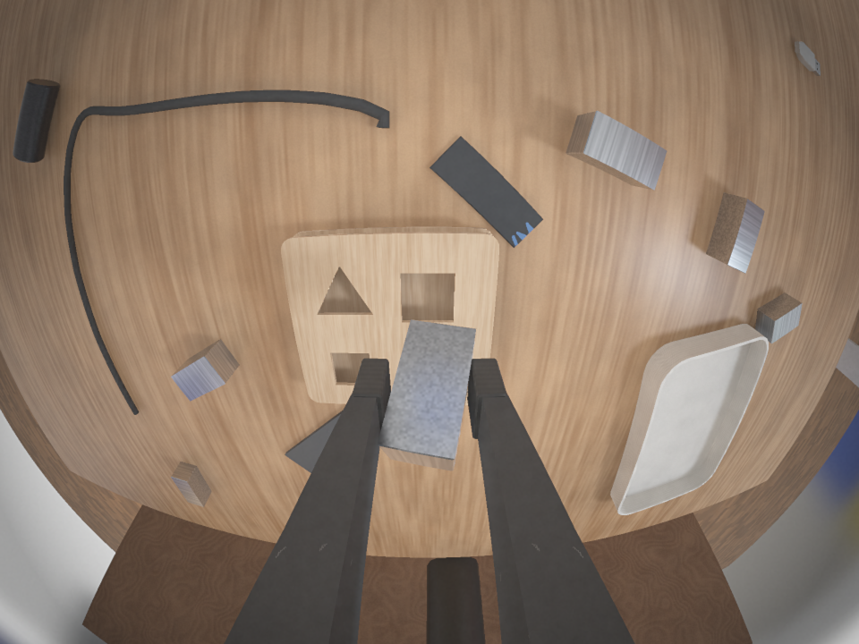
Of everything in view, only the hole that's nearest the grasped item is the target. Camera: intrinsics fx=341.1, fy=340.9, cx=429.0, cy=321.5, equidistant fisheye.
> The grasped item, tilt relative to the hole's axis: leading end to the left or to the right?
Right
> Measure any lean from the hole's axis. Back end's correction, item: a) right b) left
a
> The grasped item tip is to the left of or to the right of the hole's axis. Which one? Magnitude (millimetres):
5.8 mm right
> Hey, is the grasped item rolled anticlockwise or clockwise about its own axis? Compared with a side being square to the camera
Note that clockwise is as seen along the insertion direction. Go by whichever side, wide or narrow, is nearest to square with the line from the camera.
Anticlockwise
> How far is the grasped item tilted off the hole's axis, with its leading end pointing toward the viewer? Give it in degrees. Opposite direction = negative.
30
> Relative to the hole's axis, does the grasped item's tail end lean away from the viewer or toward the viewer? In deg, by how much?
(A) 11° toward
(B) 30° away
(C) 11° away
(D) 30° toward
B
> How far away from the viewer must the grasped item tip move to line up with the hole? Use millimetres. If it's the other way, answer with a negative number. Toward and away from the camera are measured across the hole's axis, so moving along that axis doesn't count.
3.0
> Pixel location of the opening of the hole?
[427, 298]
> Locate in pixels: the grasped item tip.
[443, 340]
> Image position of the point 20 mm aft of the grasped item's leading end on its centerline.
[432, 394]
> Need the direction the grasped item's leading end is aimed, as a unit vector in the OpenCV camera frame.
[0.20, -0.82, 0.53]
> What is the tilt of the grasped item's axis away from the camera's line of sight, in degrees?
60
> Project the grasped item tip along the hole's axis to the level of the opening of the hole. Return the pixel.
[440, 292]
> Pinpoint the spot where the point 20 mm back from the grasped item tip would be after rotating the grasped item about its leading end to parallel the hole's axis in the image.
[446, 374]
